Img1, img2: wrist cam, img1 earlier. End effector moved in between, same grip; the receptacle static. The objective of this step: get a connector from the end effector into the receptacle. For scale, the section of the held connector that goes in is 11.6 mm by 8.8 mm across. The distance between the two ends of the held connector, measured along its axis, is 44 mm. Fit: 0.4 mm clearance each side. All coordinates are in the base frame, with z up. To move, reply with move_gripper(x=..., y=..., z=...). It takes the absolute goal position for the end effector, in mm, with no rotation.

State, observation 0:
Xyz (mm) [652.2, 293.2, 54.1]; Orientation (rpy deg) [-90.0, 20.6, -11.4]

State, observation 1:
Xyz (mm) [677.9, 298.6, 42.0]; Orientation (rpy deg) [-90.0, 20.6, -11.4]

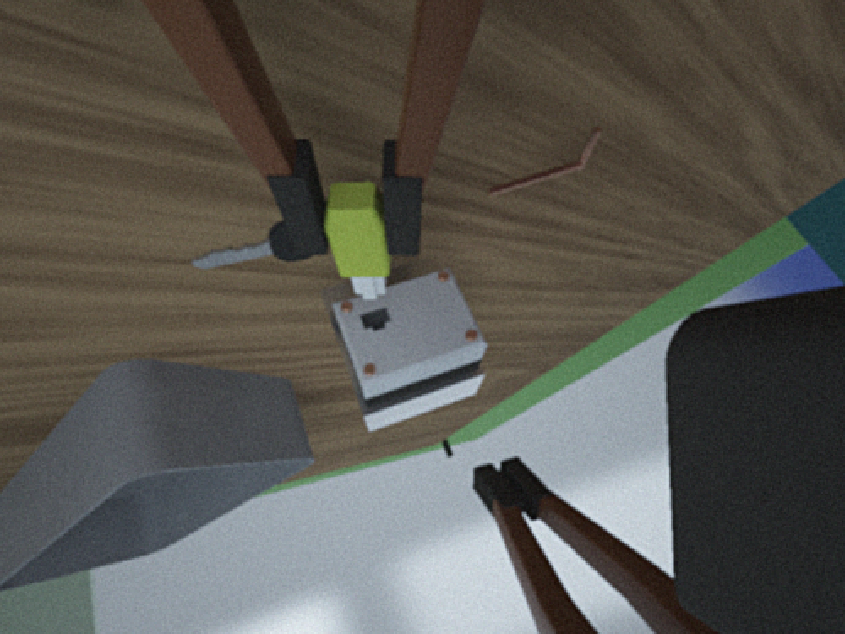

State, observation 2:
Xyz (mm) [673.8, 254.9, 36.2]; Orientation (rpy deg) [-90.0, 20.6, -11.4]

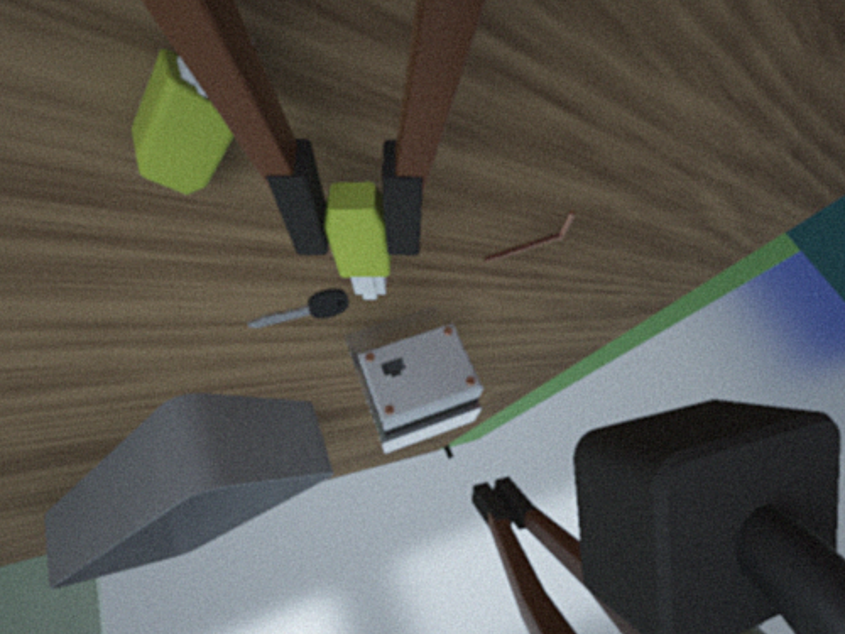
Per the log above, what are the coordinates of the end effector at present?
[673.8, 254.9, 36.2]

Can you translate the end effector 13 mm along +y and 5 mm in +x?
move_gripper(x=678.8, y=267.9, z=36.2)
